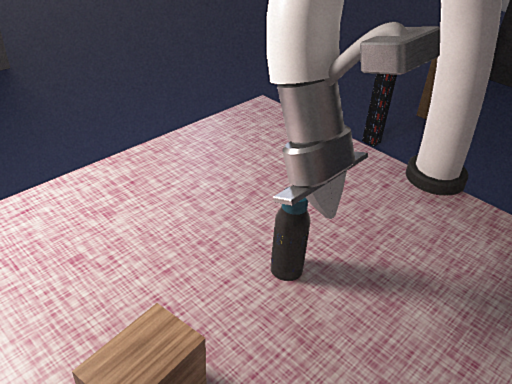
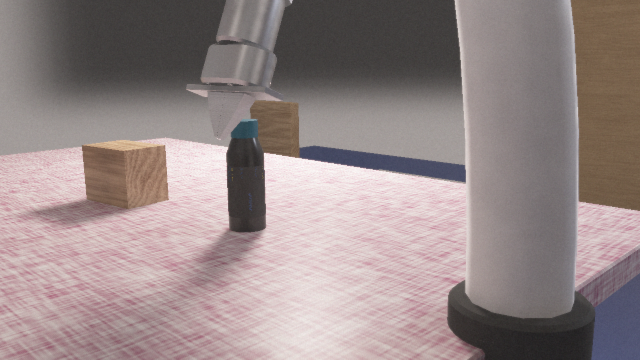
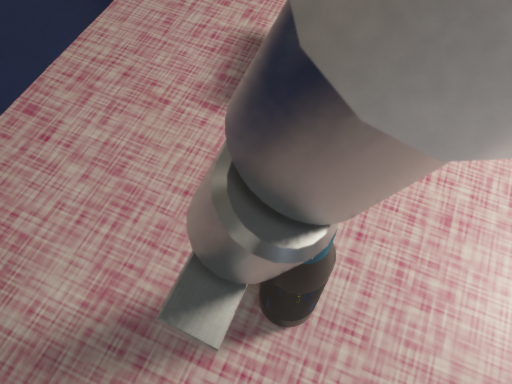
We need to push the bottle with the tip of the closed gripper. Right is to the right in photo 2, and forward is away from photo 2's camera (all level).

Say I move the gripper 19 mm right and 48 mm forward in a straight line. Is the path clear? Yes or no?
No
